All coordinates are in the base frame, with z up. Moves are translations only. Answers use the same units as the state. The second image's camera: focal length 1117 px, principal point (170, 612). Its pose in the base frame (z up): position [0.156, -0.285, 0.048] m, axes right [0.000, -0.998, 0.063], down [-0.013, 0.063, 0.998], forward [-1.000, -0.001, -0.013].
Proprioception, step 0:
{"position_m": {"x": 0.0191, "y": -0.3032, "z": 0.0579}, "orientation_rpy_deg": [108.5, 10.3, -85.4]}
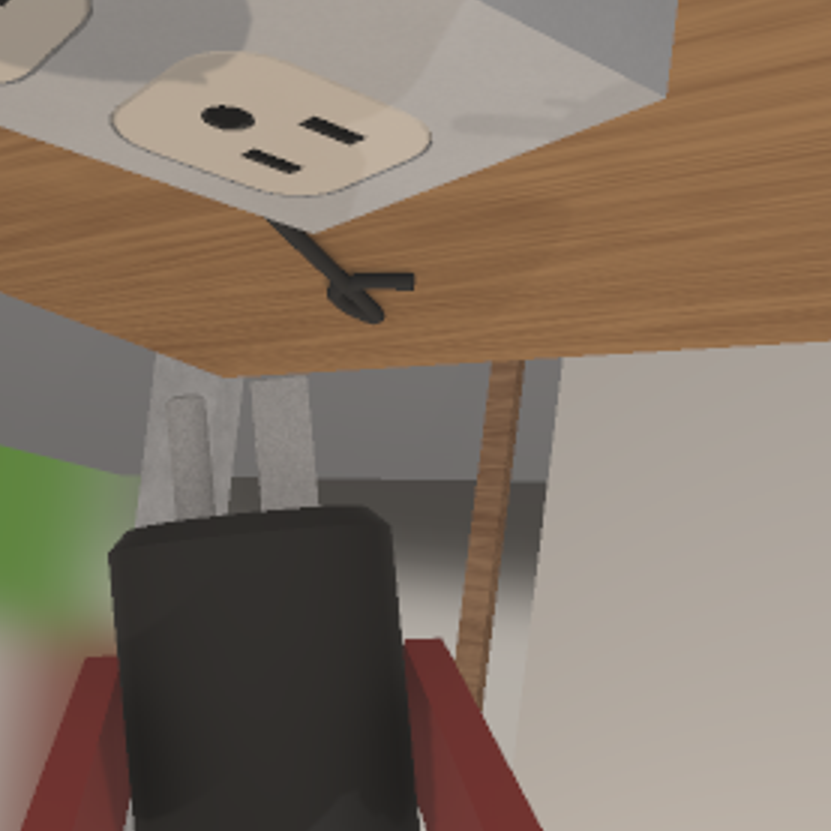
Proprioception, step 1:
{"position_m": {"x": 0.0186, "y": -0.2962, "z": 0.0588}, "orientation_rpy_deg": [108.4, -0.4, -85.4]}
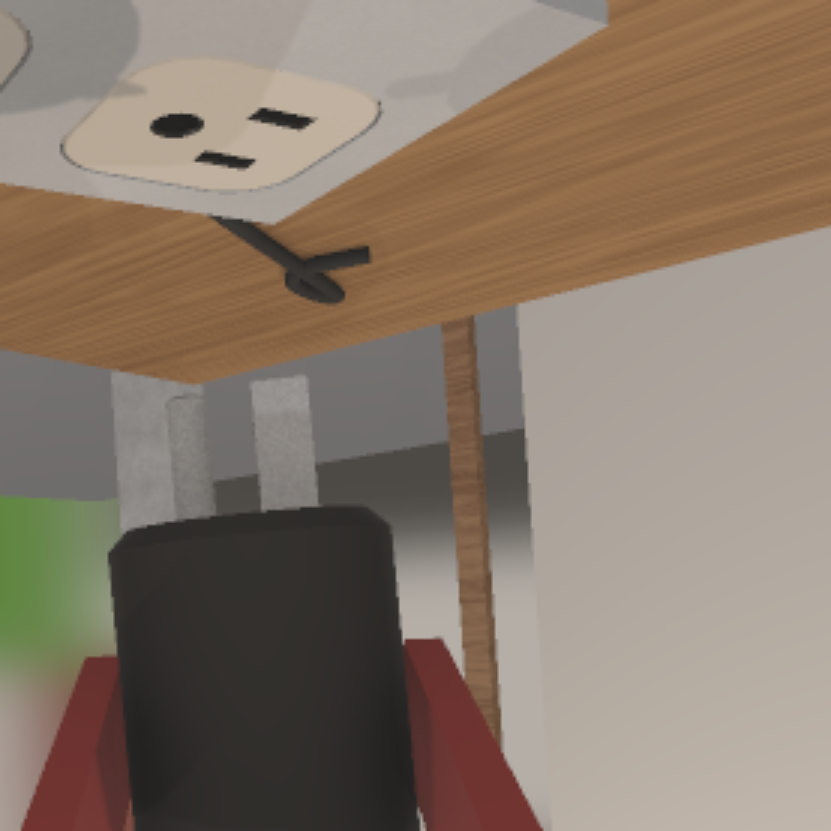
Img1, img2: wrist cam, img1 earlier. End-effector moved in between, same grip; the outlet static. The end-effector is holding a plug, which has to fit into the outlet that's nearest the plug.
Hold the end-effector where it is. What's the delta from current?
{"x": 0.0000, "y": 0.0000, "z": 0.0000}
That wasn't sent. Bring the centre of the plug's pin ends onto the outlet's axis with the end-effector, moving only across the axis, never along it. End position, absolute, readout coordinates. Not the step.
{"x": 0.0141, "y": -0.2966, "z": 0.0588}
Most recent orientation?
[108.4, -0.4, -85.4]
